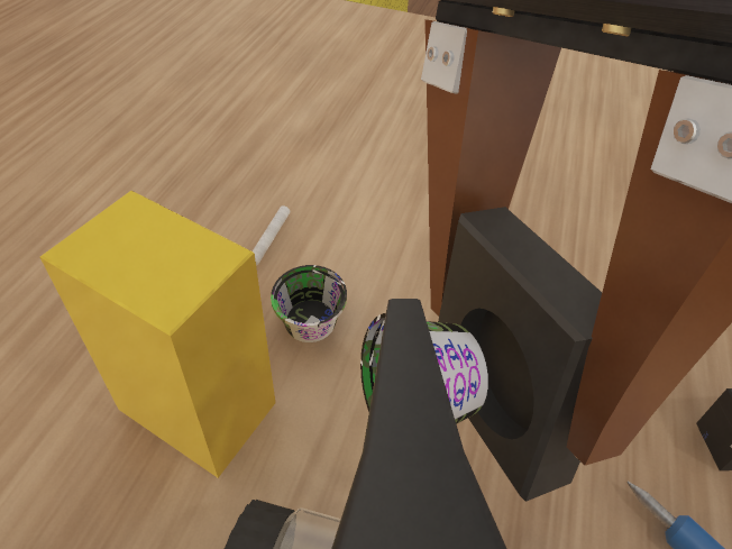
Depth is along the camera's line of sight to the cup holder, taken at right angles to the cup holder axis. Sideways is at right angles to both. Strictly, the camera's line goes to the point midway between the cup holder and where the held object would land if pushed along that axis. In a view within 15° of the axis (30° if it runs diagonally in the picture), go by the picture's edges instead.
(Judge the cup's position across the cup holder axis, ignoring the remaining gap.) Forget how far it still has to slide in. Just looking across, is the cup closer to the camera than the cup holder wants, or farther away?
closer

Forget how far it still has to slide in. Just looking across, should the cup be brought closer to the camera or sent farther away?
farther away

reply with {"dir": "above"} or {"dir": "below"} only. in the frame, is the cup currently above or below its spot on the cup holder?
{"dir": "above"}

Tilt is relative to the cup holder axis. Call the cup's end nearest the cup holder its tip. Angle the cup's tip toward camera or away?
toward

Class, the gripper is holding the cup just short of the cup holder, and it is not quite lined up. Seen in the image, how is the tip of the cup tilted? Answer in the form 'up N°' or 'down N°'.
down 3°

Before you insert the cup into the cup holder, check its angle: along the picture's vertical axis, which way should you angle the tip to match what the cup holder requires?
Up

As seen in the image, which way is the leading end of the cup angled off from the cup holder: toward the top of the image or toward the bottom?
bottom
